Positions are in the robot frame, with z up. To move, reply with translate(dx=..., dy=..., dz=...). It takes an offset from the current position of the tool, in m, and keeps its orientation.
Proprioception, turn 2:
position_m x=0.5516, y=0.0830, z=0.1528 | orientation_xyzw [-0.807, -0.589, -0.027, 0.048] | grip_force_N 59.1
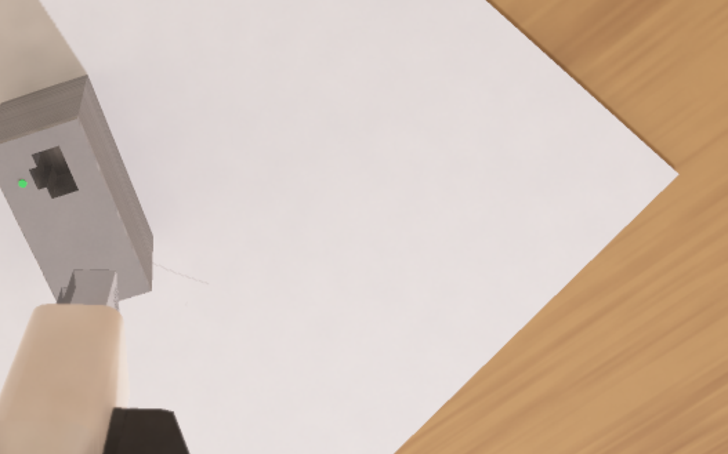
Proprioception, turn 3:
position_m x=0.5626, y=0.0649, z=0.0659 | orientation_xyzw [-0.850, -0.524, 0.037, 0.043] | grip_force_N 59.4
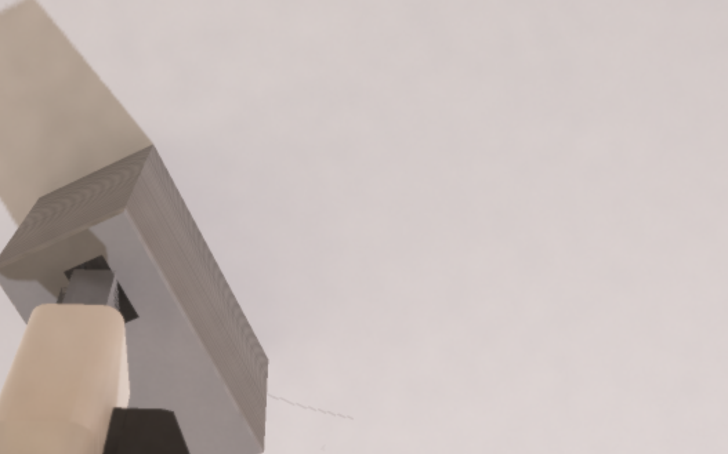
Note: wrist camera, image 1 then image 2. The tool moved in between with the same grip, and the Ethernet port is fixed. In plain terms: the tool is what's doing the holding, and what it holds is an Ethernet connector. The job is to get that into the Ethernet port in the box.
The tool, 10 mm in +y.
translate(dx=0.0000, dy=0.0100, dz=0.0000)
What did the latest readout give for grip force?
59.4 N
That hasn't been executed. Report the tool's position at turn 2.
x=0.5516, y=0.0830, z=0.1528
